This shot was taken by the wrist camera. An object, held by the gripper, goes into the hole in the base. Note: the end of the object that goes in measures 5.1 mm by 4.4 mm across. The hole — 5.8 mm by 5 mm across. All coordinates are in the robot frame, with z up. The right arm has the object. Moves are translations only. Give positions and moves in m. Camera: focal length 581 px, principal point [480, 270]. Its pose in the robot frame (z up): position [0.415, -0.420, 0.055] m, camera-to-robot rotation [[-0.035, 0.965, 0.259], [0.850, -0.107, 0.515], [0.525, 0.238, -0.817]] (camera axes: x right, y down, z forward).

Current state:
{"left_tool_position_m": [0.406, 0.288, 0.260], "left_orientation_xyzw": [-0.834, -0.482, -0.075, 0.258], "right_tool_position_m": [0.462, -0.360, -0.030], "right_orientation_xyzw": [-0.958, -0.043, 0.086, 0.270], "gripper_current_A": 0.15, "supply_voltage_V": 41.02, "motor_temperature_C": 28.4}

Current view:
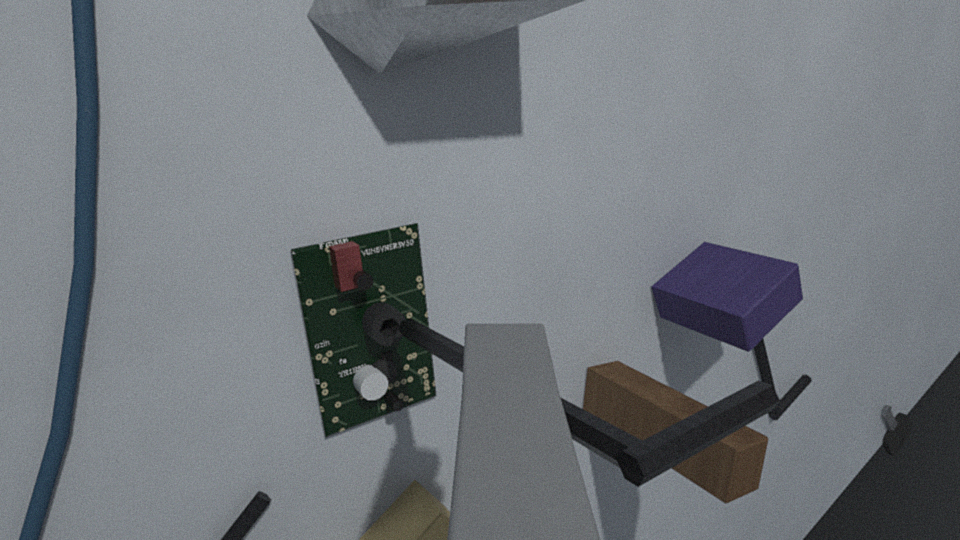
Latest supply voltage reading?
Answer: 41.02 V
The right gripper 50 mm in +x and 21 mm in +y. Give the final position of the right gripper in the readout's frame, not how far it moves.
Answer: [0.512, -0.339, -0.030]
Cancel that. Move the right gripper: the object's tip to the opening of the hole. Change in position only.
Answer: [0.003, -0.001, -0.008]
